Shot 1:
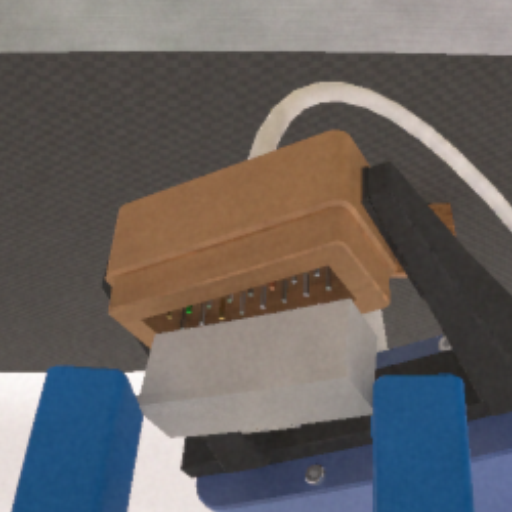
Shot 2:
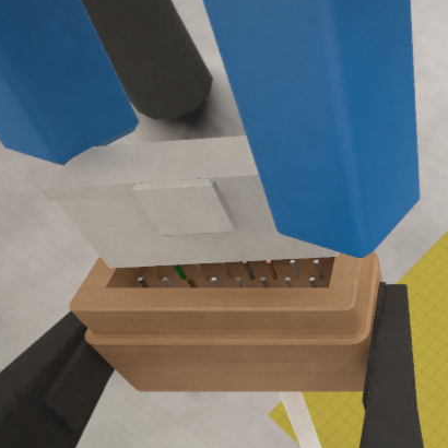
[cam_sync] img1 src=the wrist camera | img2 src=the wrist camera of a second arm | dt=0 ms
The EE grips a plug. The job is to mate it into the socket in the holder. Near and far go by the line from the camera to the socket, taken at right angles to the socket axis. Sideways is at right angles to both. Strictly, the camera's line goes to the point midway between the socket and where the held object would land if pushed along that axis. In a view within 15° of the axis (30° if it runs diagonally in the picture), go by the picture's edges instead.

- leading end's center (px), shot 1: (262, 335)
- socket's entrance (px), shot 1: (245, 311)
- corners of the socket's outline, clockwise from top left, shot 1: (140, 319), (328, 265), (357, 300), (175, 349)
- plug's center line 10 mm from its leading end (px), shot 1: (253, 386)
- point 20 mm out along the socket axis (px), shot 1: (240, 415)
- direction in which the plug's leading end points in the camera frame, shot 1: [0.07, -0.68, 0.73]
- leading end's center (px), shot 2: (233, 241)
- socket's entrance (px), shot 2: (226, 263)
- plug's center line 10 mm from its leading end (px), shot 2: (205, 187)
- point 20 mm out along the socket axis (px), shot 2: (173, 160)
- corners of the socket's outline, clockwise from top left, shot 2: (132, 241), (338, 241), (328, 287), (105, 287)
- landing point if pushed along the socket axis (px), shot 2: (244, 265)
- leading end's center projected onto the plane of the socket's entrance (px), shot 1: (263, 308)

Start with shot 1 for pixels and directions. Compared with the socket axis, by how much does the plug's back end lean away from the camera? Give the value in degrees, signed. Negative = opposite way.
-1

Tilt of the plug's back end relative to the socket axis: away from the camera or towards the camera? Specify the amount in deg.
1 deg towards

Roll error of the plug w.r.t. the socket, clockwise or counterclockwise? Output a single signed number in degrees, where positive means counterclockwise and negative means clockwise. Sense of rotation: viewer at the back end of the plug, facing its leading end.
-1

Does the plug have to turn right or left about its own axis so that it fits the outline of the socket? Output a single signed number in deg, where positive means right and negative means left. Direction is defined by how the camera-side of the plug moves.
-1

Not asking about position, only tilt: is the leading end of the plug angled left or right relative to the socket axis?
right

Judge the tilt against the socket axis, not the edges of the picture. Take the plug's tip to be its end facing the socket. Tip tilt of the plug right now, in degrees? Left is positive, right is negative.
-6°

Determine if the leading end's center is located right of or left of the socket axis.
right

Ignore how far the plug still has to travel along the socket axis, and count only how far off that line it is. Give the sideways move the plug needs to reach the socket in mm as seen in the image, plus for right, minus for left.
-3.1 mm

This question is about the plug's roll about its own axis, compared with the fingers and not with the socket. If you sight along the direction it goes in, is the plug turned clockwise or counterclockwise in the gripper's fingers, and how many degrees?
Counterclockwise, 24 degrees

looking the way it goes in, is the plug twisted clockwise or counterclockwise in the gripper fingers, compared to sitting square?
counterclockwise

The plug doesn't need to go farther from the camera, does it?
Yes, it does.

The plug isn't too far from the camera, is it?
No, it isn't.

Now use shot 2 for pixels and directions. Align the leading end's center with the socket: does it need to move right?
no

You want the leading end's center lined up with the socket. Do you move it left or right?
left
